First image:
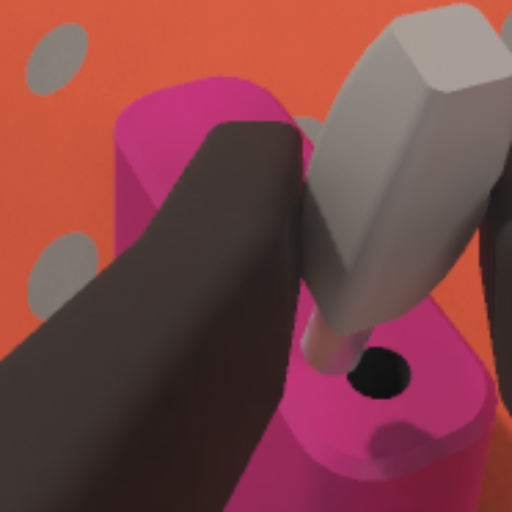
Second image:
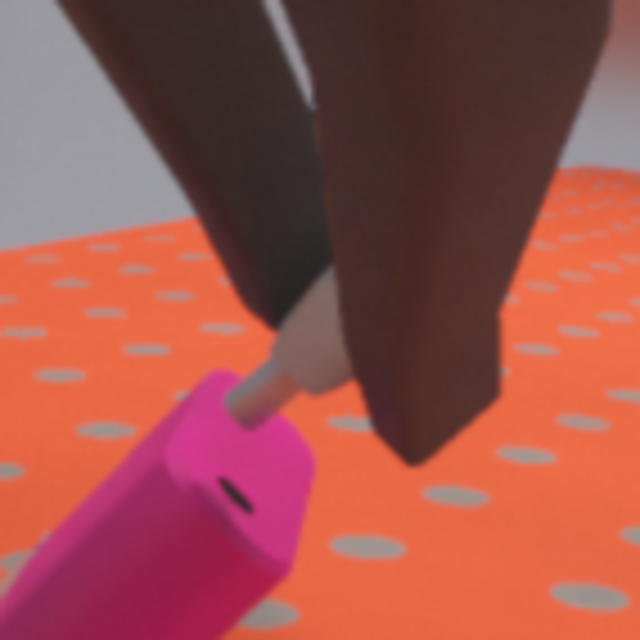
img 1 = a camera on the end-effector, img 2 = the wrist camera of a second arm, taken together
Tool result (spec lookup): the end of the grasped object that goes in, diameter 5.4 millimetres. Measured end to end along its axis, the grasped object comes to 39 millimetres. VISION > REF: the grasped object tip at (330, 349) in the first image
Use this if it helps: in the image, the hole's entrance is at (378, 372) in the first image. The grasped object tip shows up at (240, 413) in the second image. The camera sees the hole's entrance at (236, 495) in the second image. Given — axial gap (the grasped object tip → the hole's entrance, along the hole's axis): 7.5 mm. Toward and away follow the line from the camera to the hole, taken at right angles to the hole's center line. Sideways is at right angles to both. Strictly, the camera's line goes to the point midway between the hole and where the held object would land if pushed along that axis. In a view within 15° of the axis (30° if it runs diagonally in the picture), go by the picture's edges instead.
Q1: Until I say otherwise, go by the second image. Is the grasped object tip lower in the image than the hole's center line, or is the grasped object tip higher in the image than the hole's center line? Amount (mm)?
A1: Higher, 6.3 mm
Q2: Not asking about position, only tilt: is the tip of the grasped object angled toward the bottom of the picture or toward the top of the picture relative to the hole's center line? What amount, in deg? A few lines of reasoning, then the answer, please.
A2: Tip at (240, 413)
10 mm back along its center line: (303, 359)
If it were straight, that would be at (303, 351)
The difference has a component of 6.3 px toward the bottom of the picture
At about 9.19 px/mm, that's 6.3 / 9.19 = 0.7 mm
Its tail end leans asin(0.7 / 10) = 4° that way, so its tip points toward the top of the picture
So: Up, 4°
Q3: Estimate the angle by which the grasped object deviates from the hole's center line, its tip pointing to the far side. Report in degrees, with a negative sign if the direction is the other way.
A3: 13
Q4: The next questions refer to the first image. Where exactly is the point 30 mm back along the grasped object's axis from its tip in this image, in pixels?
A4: (421, 128)
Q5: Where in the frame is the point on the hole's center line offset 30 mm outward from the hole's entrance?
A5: (413, 118)
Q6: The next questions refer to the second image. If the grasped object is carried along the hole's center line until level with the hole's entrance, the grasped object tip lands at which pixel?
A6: (193, 458)
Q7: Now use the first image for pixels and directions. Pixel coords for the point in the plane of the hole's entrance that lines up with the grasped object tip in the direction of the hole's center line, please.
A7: (324, 408)
